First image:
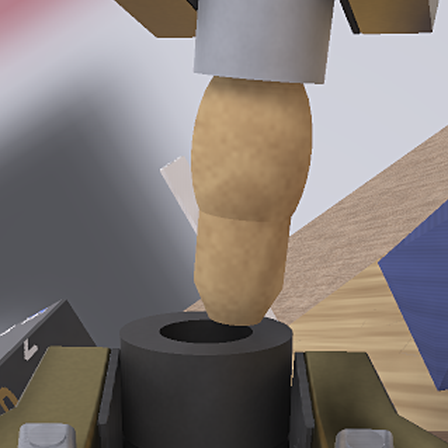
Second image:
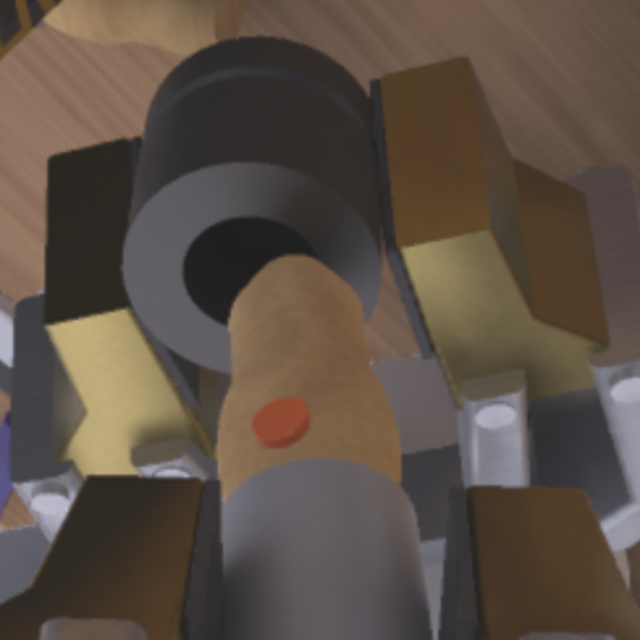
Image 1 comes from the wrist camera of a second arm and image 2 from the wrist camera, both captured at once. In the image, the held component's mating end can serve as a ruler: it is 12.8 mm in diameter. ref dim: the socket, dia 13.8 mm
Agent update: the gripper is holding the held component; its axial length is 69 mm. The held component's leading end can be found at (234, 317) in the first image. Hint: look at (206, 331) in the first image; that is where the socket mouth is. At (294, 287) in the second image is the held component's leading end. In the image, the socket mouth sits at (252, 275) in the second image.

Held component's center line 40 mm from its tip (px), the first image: (264, 18)
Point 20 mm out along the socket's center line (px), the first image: (206, 191)
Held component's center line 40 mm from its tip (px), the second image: (321, 594)
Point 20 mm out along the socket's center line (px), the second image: (240, 410)
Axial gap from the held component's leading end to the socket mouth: 2.2 mm
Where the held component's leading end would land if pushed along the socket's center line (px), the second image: (294, 273)
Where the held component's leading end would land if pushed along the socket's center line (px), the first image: (234, 332)
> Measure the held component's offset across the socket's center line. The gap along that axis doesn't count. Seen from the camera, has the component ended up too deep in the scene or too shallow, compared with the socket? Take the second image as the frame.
Too shallow
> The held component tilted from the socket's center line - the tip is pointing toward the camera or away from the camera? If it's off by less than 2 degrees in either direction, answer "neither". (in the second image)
neither
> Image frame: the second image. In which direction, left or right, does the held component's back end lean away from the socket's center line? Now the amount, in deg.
Right, 5 degrees
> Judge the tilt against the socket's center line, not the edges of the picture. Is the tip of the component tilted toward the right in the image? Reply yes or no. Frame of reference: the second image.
no
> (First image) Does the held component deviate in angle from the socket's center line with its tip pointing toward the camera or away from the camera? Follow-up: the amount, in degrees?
Away, 3 degrees
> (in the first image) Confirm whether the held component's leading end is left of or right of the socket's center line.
Right
